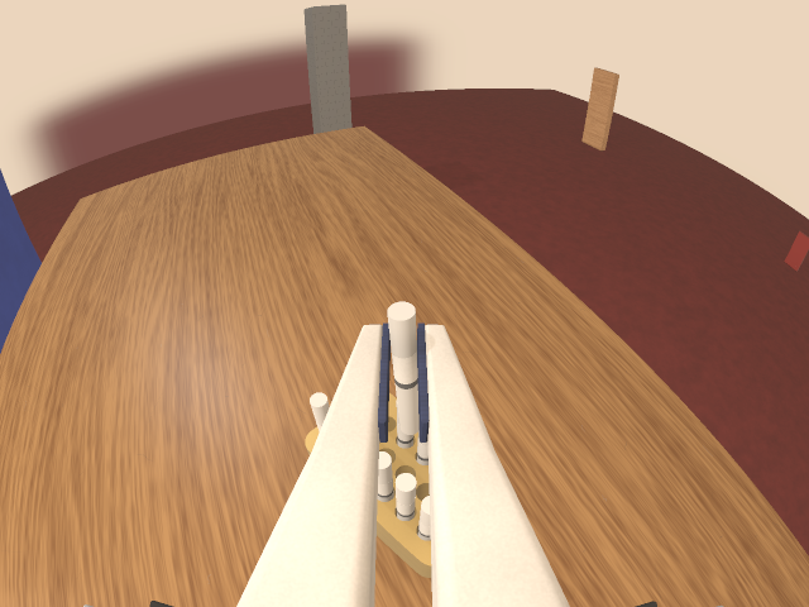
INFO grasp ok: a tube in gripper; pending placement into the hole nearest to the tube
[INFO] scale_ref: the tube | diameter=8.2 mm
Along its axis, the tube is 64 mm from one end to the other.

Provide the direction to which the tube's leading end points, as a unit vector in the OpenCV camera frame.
[0.05, 0.75, 0.66]
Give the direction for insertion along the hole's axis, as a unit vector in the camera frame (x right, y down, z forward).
[0.00, 0.75, 0.66]
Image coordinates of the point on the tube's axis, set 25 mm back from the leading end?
(407, 391)
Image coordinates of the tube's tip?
(410, 427)
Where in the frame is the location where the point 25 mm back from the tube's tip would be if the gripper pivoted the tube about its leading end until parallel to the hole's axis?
(411, 391)
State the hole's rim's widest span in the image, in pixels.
21
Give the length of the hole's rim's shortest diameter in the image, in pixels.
18
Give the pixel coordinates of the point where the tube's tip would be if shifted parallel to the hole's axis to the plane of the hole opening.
(409, 469)
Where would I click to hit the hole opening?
(405, 474)
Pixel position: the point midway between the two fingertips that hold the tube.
(403, 334)
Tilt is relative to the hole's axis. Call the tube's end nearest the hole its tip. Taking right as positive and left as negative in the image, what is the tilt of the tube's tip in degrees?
3°
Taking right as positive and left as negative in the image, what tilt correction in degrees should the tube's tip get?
-3°
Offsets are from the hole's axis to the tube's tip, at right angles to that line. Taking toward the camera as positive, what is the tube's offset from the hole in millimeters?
-2.8 mm
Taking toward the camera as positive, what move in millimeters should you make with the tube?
2.8 mm
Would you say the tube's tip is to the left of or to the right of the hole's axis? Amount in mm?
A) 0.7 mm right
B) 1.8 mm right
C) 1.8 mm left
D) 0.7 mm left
B
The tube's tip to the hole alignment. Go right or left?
Left
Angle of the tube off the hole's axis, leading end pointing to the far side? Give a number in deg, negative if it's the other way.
0
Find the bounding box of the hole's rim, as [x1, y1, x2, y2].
[395, 465, 415, 483]
